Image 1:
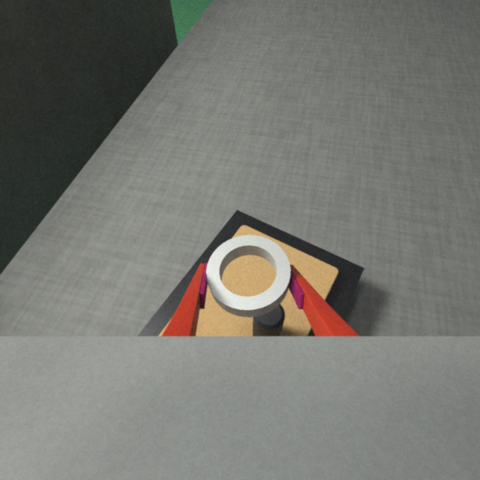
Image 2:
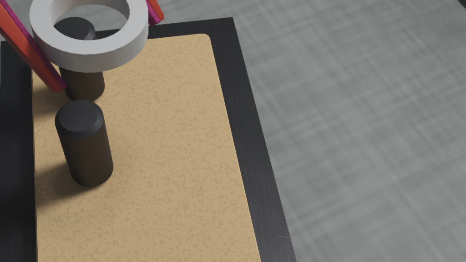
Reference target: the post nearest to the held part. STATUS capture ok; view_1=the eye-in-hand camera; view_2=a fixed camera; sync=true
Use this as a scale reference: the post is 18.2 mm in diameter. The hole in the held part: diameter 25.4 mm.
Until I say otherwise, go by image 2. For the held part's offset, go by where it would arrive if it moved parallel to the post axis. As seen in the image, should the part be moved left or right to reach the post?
Left
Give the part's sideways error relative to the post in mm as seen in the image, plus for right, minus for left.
+10.7 mm
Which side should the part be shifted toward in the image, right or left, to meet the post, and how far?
Left, 10.7 mm
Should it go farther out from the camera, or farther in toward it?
Farther in toward the camera, 3.7 mm.
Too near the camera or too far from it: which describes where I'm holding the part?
Too far from it.
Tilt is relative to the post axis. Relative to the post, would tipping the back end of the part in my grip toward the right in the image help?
No
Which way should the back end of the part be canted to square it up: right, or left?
It should be canted left.
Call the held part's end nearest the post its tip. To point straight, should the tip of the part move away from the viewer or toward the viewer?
away
